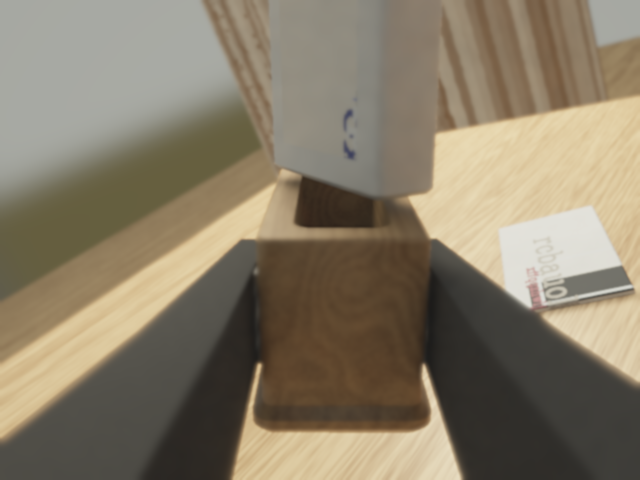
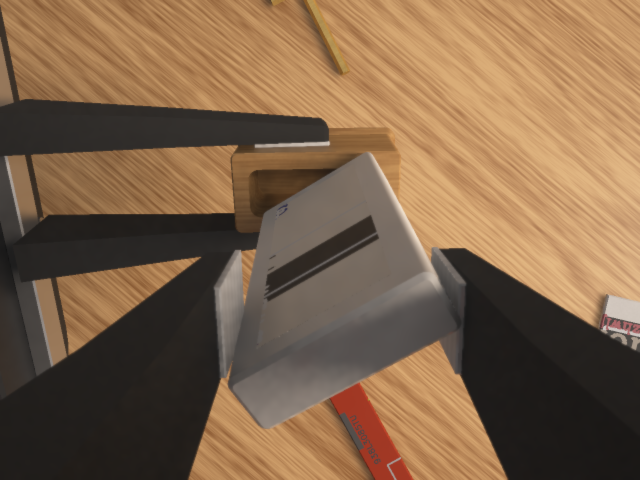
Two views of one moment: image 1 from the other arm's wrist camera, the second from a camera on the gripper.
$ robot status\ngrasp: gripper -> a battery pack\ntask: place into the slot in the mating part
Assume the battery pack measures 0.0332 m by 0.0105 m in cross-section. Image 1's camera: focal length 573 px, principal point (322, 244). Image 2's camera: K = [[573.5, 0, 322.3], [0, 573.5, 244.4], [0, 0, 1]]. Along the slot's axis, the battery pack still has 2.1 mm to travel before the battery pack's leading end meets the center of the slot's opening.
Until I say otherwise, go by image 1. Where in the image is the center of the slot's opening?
(339, 194)

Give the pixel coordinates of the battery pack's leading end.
(344, 179)

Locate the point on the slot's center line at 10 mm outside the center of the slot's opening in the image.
(339, 131)

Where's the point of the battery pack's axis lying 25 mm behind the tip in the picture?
(344, 13)

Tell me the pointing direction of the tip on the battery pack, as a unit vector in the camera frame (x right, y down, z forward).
[0.01, 0.95, 0.30]

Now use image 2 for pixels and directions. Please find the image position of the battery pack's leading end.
(324, 198)

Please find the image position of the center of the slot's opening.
(316, 193)

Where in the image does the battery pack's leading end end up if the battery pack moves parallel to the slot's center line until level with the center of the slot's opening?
(324, 196)

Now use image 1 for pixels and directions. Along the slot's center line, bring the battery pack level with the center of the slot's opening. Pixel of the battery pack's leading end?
(344, 191)

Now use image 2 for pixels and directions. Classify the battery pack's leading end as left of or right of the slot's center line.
right

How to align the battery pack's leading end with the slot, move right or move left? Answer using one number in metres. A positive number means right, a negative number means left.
-0.0022

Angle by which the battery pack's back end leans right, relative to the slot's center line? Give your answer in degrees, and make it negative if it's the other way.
1

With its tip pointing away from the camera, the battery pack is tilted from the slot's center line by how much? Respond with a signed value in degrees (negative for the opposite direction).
0

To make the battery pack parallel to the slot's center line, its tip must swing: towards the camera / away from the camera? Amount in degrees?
0°

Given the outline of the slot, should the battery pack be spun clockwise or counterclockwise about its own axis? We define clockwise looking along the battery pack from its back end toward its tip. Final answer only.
clockwise

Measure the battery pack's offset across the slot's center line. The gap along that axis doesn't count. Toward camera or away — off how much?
0.8 mm away from the camera.

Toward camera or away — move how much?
0.8 mm toward the camera.

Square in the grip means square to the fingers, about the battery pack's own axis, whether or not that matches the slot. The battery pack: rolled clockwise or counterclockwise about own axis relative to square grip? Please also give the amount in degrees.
counterclockwise, 30°

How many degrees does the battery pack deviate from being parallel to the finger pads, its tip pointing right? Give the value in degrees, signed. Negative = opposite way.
-2

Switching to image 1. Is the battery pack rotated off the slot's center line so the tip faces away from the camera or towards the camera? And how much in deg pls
towards, 1°

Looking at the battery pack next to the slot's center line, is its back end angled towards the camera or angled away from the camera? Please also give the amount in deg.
away, 1°
